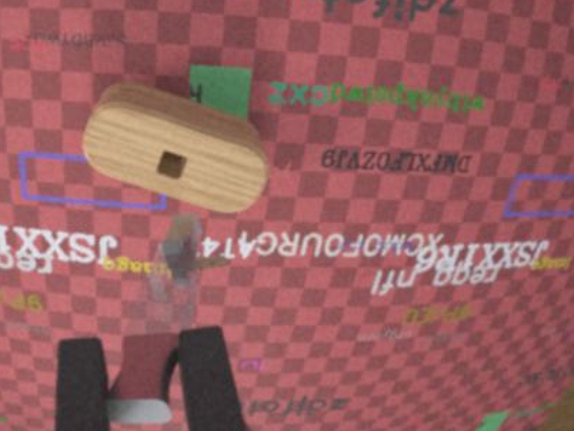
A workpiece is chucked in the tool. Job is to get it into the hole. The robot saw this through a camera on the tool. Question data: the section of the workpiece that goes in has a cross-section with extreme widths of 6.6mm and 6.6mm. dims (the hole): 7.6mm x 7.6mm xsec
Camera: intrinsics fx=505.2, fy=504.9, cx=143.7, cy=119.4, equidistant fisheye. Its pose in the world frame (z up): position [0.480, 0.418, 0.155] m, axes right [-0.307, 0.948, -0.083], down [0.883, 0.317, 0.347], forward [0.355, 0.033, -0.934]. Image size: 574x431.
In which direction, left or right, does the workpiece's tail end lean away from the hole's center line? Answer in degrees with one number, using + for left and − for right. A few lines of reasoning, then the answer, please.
Tip at (187, 224)
50 mm back along its center line: (151, 354)
If it were straight, that would be at (183, 367)
The difference has a component of 32.7 px left
At about 5.58 px/mm, that's 32.7 / 5.58 = 5.9 mm
Its tail end leans asin(5.9 / 50) = 7° that way, so its tip points right
Answer: 7

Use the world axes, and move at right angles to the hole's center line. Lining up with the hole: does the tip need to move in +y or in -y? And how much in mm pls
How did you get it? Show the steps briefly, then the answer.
Move right ≈ -4.9 mm, along [-0.30, 0.95, 0.00]
Move away from the camera ≈ -7.8 mm, along [0.95, 0.30, 0.00]
y: -4.9 × 0.95 + -7.8 × 0.3 = -7.0 mm
Answer: -y, 7.0 mm

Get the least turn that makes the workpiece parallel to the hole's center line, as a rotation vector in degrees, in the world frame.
[-7, 1, 0]

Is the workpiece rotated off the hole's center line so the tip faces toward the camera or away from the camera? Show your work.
Tip at (187, 224)
50 mm back along its center line: (151, 354)
If it were straight, that would be at (183, 367)
The difference has a component of 10.1 px toward the camera
At about 3.62 px/mm, that's 10.1 / 3.62 = 2.8 mm
Its tail end leans asin(2.8 / 50) = 3° that way, so its tip points away from the camera
Answer: away

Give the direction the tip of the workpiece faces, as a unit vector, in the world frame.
[0.02, 0.13, -0.99]

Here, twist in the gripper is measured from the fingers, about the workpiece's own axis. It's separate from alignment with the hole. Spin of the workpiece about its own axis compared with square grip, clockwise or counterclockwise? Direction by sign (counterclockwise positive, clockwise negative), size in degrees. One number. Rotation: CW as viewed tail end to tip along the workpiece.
11

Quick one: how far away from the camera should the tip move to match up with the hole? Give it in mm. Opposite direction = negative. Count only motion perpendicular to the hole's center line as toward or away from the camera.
-7.8

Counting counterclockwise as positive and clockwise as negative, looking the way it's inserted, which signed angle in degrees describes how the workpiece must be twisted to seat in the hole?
-33°

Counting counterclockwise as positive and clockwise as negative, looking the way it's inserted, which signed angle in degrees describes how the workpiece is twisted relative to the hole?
33°
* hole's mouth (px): (171, 165)
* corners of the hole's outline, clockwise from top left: (163, 149), (188, 158), (179, 180), (155, 172)
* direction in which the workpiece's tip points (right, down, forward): [0.20, -0.29, 0.94]
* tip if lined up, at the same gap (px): (169, 197)
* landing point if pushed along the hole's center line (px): (187, 189)
